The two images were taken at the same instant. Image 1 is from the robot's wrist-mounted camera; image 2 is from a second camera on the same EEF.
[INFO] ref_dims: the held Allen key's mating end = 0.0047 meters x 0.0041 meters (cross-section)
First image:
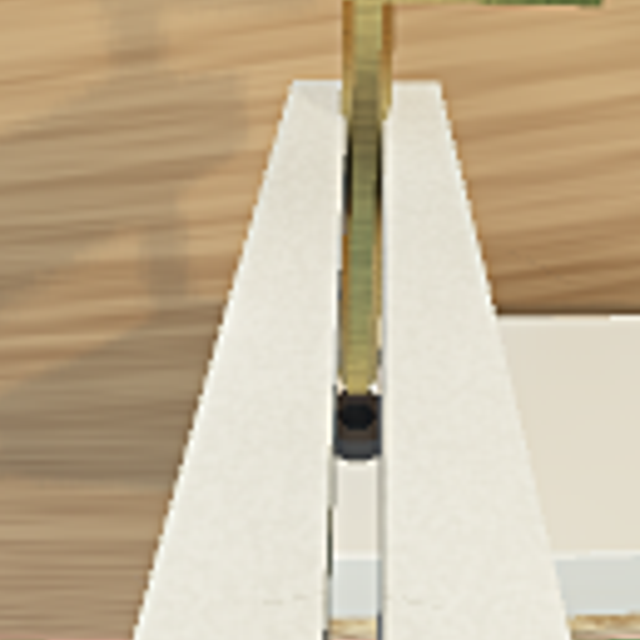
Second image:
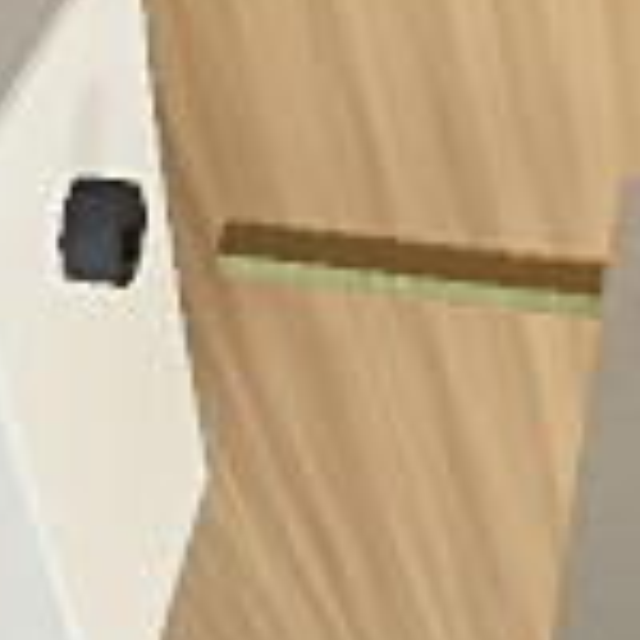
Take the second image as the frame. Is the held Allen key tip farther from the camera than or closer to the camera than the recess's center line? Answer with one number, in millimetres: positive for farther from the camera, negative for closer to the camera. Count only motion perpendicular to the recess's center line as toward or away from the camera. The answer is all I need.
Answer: 0

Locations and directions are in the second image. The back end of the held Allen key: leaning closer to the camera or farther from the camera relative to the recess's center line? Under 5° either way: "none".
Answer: none

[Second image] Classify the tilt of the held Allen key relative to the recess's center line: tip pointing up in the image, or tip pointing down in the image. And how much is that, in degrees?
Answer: 0°

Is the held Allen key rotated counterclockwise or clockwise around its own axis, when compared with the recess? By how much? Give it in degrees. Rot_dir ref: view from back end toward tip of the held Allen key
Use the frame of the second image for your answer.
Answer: Unclear from this view: probably between 7° clockwise and 28° counterclockwise. I'd look again from closer, or from another side.
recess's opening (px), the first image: (357, 415)
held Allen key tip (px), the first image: (358, 379)
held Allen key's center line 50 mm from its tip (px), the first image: (367, 55)
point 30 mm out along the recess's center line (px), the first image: (360, 258)
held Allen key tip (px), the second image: (223, 246)
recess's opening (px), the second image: (130, 234)
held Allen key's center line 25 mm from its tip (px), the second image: (539, 283)
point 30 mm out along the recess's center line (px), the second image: (503, 279)
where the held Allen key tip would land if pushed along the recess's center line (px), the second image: (130, 234)
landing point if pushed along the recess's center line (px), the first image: (357, 415)
